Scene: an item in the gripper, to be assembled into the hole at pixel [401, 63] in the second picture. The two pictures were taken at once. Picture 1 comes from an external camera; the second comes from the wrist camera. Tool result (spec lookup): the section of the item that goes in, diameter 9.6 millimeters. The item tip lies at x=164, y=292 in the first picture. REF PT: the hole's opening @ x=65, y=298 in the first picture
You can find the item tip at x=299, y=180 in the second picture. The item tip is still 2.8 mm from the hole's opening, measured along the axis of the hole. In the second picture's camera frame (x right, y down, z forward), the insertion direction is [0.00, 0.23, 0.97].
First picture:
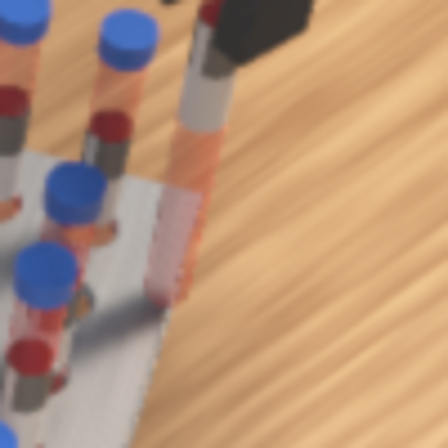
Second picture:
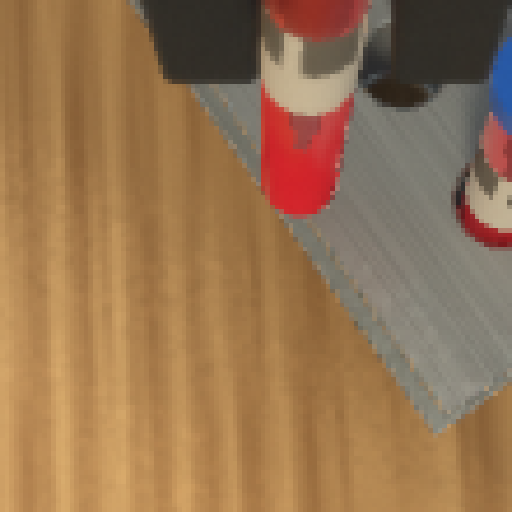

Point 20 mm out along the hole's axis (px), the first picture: x=79, y=228
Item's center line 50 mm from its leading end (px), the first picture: x=205, y=102
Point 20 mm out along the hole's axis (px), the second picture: x=408, y=11
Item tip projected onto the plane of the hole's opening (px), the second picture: x=299, y=185
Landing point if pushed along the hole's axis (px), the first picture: x=162, y=301
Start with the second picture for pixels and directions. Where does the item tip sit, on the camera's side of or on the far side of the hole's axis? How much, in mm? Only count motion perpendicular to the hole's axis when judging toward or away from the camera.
Camera's side, 16.4 mm
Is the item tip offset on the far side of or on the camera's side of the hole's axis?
Camera's side
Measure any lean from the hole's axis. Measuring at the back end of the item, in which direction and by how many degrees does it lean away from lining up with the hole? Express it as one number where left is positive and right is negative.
-2°
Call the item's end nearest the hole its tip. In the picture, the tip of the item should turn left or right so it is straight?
right
